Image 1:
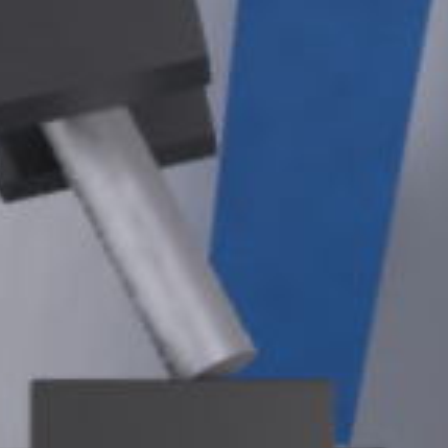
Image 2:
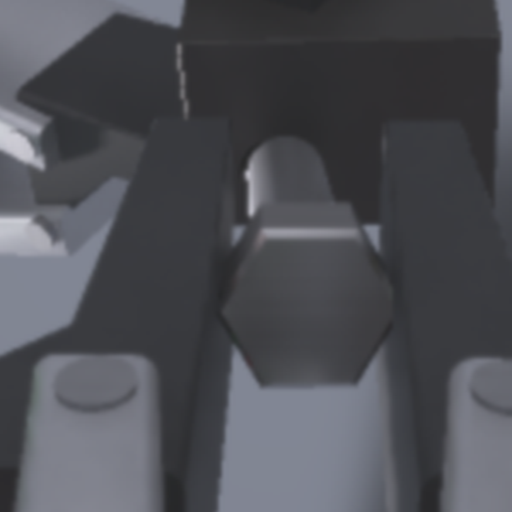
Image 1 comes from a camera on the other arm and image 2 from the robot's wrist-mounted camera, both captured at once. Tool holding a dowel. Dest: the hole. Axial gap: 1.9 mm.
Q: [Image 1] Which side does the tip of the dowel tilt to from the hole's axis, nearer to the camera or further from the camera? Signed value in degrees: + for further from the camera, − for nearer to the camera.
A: -5
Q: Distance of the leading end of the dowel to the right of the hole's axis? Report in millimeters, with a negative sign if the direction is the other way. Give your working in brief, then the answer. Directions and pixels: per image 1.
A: Tip at [217, 372], hole at [228, 392]
Gap along the axis ≈ 1.9 mm
Pushed straight in, it lands at [217, 393]
Its miss has a component of 11.6 px to the left
Scale that way ≈ 11.37 px/mm
Offset = 11.6 / 11.37 = 1.0 mm
Final answer: -1.0
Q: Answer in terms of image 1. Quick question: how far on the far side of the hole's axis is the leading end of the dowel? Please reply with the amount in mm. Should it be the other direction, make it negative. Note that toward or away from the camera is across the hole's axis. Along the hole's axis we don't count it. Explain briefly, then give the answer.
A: Image 1: tip at [217, 372], hole at [228, 392]
Image 2: tip at [285, 173], hole at [279, 169]
Let g be the gap along the axis, d the offset away from image 1's camera, and s the offset to the right in image 1
s ≈ -1.0 mm
In image 1 it looks 1.8 mm out along the axis: 0.99 g - 0.12 d = 1.8
In image 2 it looks 0.7 mm across the axis (right is positive): 1.0 d + 0.07 s = 0.7
Solving: g = 1.9 mm, d = 0.8 mm
Final answer: +0.8
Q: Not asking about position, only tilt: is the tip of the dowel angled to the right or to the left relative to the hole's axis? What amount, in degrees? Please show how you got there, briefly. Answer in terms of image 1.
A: Tip at [217, 372]
20 mm back along its center line: [117, 181]
If it were straight, that would be at [215, 151]
The difference has a component of 98.9 px to the left
At about 11.07 px/mm, that's 98.9 / 11.07 = 8.9 mm
Its tail end leans asin(8.9 / 20) = 26° that way, so its tip points to the right
Final answer: 26° right
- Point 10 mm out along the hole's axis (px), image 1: [227, 280]
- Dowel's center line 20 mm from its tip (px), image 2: [294, 221]
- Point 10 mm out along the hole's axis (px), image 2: [275, 232]
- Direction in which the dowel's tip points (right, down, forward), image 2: [-0.08, -0.14, 0.99]
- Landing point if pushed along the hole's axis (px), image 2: [286, 161]
